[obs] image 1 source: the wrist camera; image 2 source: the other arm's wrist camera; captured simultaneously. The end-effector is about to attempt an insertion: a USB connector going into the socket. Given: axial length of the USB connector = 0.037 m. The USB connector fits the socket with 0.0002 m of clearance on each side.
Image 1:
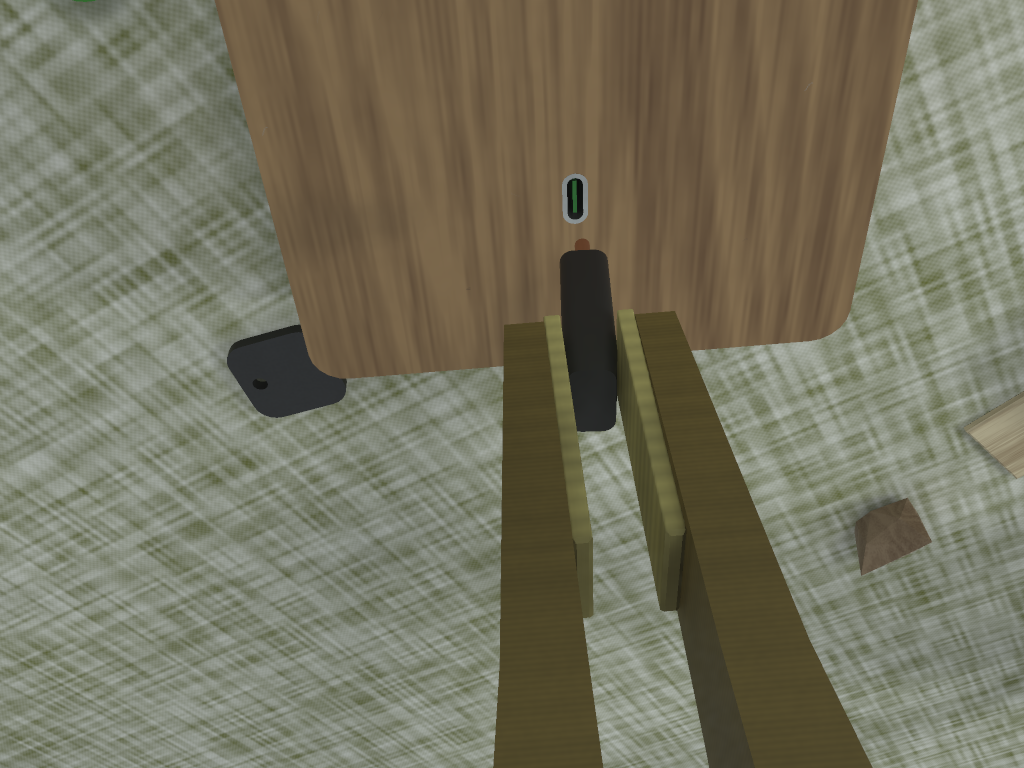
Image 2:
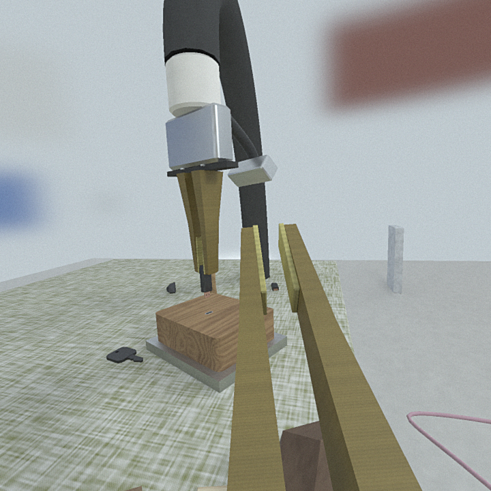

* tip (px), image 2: [207, 297]
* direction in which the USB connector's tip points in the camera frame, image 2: [0.07, 1.00, 0.06]
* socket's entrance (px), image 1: [575, 199]
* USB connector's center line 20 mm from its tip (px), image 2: [205, 280]
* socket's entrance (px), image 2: [209, 312]
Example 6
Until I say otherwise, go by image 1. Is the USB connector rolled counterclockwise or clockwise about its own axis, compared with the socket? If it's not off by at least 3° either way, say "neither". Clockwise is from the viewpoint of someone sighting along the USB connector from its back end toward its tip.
neither
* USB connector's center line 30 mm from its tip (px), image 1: [589, 369]
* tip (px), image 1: [582, 259]
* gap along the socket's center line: 18.4 mm
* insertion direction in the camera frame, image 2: [0.05, 0.99, 0.15]
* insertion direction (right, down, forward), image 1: [-0.05, -0.67, 0.74]
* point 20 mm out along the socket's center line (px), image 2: [207, 296]
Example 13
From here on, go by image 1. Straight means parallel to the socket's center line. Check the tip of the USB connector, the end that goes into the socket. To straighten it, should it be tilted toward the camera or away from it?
Toward the camera
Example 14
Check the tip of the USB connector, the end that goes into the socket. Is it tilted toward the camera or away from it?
Away from it
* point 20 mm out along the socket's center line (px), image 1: [587, 261]
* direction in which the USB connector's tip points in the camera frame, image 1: [0.02, -0.63, 0.78]
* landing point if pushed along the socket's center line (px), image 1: [571, 201]
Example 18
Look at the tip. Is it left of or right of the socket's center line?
left
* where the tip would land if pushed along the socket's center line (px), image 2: [208, 312]
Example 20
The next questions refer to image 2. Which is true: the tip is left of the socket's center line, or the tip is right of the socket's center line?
left
